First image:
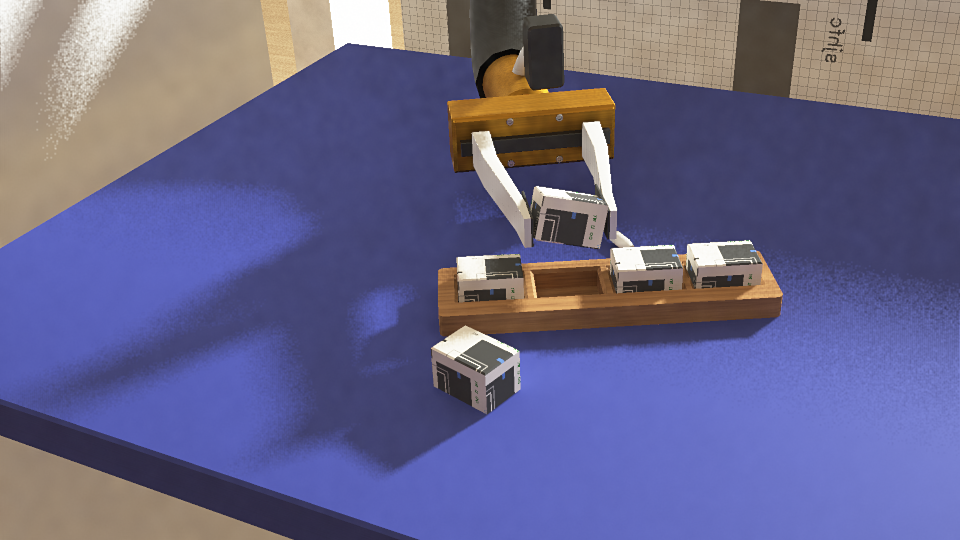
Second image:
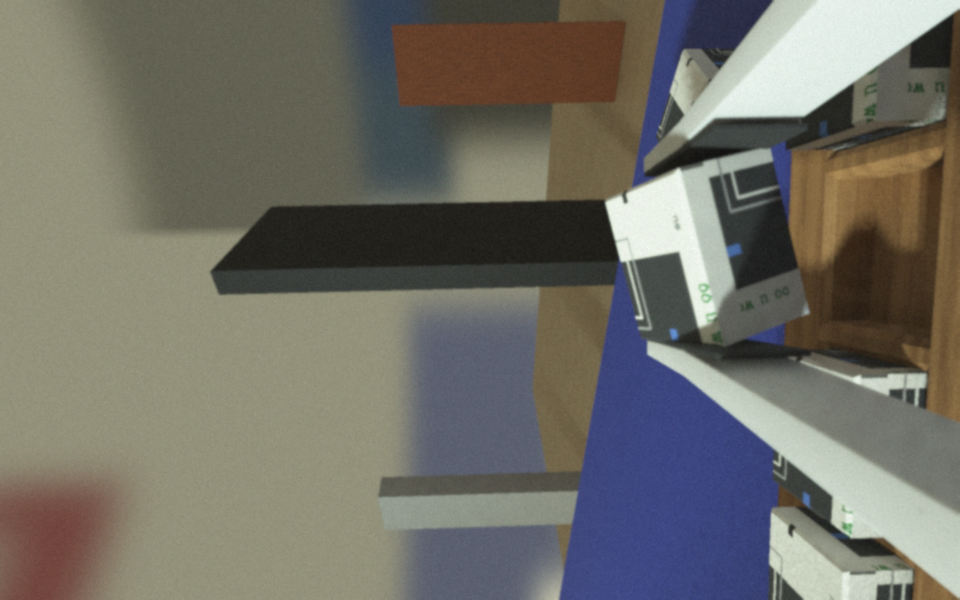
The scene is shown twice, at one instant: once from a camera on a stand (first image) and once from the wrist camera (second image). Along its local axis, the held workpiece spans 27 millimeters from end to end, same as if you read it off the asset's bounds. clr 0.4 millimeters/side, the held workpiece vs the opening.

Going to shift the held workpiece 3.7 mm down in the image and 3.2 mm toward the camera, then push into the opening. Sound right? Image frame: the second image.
Not yet. Swing the held workpiece's back end 13° up in the image and 18° away from the camera, pivoting on its leading end. Roll it 4° clockwise, as seen from its back end. Then make that move, and guide it straight in.

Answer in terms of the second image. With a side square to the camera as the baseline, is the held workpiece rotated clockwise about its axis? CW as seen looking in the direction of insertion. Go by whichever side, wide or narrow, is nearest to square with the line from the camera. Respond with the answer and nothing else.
yes

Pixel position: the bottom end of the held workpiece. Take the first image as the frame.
(562, 239)

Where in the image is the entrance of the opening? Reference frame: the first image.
(567, 281)

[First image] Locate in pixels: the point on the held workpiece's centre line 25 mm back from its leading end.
(570, 198)

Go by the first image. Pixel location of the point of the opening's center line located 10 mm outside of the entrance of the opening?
(567, 267)

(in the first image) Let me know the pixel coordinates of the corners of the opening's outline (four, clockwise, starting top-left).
(533, 271), (597, 267), (603, 292), (537, 296)

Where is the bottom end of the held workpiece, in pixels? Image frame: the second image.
(741, 238)

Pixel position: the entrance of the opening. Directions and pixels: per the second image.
(871, 250)

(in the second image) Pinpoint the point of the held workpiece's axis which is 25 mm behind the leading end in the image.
(663, 263)

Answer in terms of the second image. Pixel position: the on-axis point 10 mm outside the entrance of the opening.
(832, 251)

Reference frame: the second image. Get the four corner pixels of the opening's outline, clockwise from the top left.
(830, 179), (934, 156), (922, 339), (824, 321)

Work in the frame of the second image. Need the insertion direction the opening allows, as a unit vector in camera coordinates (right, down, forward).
[1.00, -0.02, 0.02]

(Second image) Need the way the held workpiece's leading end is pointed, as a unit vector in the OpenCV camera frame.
[0.92, -0.27, 0.29]

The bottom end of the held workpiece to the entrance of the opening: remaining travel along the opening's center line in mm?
31.4 mm

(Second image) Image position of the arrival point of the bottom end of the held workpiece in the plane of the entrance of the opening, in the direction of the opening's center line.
(861, 236)

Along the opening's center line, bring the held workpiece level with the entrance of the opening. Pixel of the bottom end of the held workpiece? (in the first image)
(562, 284)
